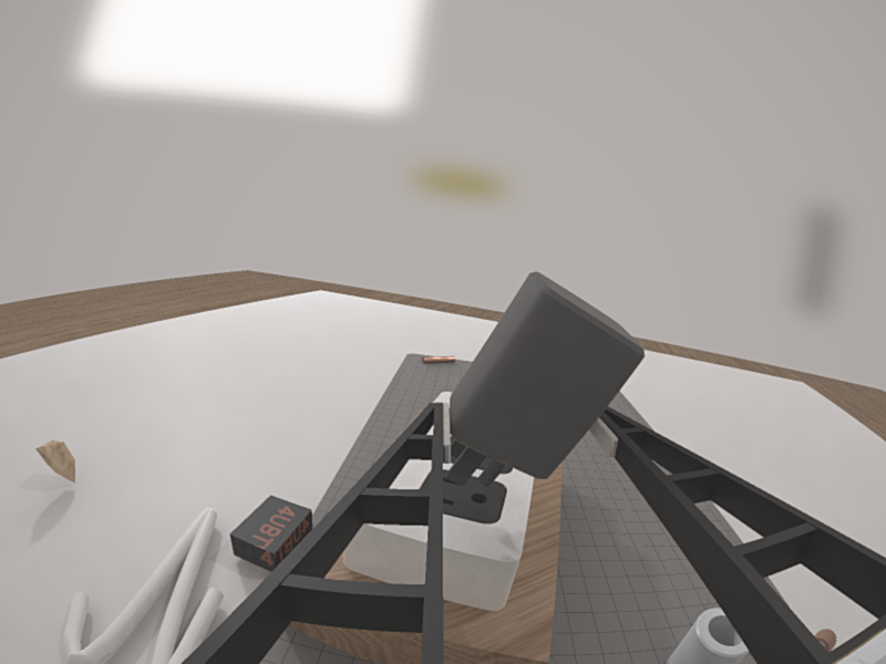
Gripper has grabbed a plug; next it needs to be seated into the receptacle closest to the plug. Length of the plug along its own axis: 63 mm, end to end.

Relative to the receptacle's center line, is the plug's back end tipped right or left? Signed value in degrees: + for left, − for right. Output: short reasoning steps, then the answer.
Leading end at (468, 474)
50 mm back along its center line: (562, 347)
If it were straight, that would be at (493, 318)
The difference has a component of 72.4 px right
At about 3.64 px/mm, that's 72.4 / 3.64 = 19.9 mm
Its back end leans asin(19.9 / 50) = 23° that way, so its leading end points left
Final answer: -23
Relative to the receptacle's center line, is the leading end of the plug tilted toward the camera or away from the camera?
Away
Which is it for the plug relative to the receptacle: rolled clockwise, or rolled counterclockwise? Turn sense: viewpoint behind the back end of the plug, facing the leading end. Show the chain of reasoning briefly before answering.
Across its leading end, its midline runs from (445, 464) to (489, 484)
Matched to the receptacle, that would run from (446, 460) to (489, 488)
So it's rolled about 15° counterclockwise
Final answer: Counterclockwise
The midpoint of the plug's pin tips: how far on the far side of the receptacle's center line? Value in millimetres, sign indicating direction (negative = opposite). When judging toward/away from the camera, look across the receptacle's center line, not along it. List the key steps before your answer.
Leading end at (468, 474), receptacle at (462, 494)
Gap along the axis ≈ 12.0 mm
Pushed straight in, it lands at (462, 504)
Its miss has a component of 10.1 px toward the camera
Scale that way ≈ 1.7 px/mm
Offset = 10.1 / 1.7 = 5.9 mm
Final answer: -5.9
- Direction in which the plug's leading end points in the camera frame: [-0.49, 0.81, 0.32]
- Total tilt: 24°
